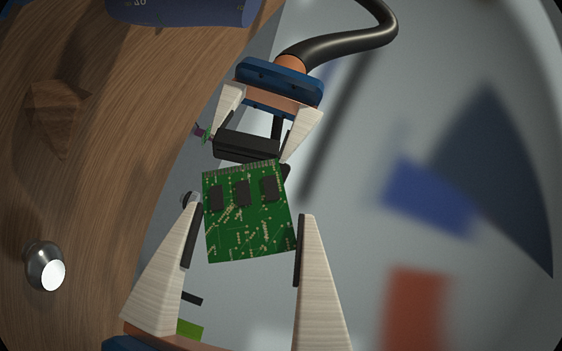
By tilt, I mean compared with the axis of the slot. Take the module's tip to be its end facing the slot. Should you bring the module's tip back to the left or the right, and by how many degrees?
The right, 18.9°

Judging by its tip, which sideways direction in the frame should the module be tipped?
Right

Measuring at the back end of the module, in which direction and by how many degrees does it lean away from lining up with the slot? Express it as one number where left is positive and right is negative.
-18.9°

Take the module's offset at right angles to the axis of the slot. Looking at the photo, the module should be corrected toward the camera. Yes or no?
No

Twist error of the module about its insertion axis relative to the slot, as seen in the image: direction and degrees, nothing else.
counterclockwise 14.1°
